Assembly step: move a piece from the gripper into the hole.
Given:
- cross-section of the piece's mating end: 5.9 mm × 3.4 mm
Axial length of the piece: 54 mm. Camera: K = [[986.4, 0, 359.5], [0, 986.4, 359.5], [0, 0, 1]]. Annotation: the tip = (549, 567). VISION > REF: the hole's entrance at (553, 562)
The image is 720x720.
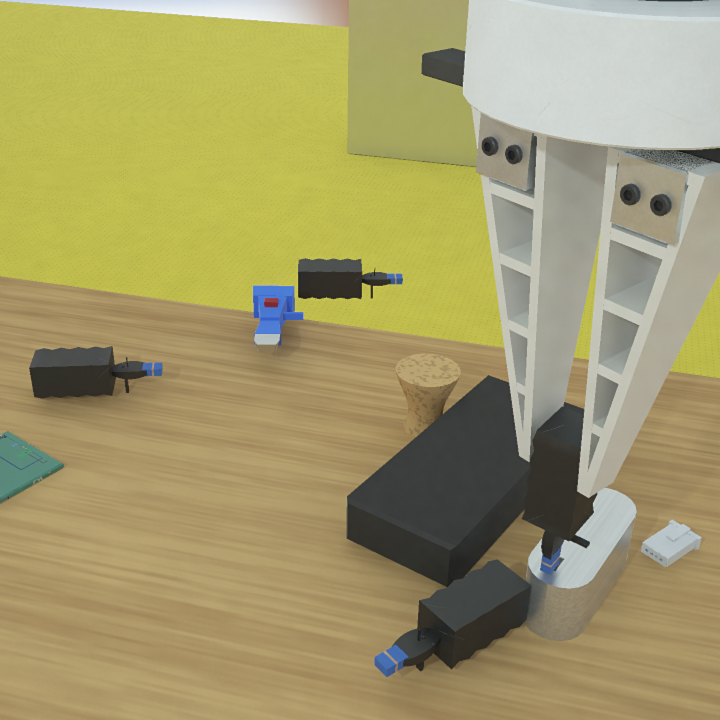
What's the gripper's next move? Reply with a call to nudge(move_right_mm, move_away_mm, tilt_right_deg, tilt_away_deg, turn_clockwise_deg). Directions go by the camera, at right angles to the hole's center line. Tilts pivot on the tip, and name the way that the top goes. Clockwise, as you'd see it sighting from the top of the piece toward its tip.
nudge(1.0, 4.0, -1, 2, -4)

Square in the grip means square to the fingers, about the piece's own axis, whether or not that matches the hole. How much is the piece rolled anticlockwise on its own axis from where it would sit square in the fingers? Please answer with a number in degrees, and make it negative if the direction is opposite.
+12
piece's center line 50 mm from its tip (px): (570, 439)
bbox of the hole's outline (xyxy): [542, 553, 563, 570]
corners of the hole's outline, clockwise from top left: (551, 553), (563, 558), (555, 570), (542, 565)
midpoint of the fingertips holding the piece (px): (565, 468)
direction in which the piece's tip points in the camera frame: [-0.02, 0.84, 0.53]
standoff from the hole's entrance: 0.9 mm
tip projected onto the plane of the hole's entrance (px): (548, 569)
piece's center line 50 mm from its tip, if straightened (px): (569, 436)
